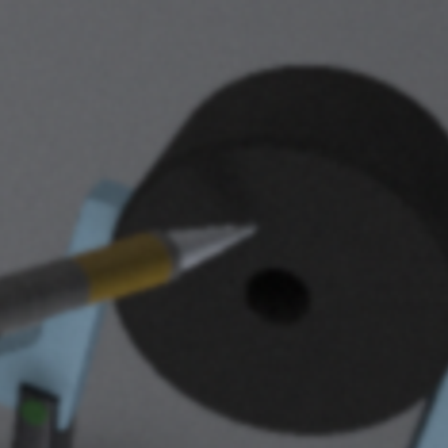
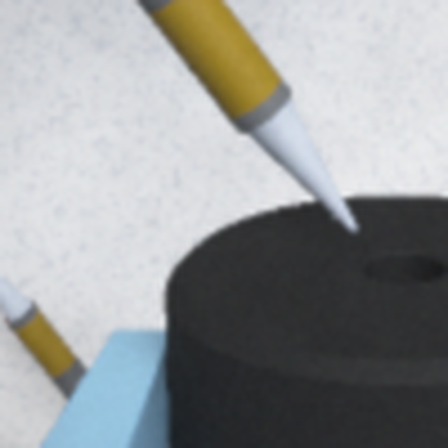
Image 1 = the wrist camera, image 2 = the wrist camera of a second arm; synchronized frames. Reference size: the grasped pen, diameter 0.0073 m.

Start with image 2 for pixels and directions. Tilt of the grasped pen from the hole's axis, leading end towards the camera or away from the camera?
away

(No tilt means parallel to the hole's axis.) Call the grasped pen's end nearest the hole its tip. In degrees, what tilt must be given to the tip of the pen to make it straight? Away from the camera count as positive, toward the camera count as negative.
-10°

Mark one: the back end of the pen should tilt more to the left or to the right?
right

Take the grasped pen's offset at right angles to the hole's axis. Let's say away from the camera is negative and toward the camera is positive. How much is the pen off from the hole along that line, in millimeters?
-9.7 mm

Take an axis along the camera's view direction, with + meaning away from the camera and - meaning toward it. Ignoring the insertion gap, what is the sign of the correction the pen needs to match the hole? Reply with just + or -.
-

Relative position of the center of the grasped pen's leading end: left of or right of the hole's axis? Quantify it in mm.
5.3 mm left

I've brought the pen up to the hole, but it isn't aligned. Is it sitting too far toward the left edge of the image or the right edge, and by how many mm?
The left edge, 5.3 mm

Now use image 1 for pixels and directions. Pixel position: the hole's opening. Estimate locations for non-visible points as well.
(276, 295)

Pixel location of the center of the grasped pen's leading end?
(254, 226)

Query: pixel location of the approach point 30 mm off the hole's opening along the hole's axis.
(245, 383)

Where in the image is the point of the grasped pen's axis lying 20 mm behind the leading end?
(148, 259)

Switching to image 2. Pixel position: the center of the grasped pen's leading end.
(354, 230)

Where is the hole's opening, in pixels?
(404, 266)

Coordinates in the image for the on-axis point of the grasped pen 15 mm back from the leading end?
(276, 127)

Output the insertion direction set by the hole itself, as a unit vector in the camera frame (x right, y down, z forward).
[-0.01, 0.98, 0.19]

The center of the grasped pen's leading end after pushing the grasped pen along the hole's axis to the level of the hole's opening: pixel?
(354, 233)

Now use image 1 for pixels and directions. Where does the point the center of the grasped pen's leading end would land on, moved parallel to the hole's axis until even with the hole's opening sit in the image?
(255, 226)

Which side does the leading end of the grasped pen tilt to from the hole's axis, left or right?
right

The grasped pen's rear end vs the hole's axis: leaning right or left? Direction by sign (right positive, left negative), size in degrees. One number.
-32
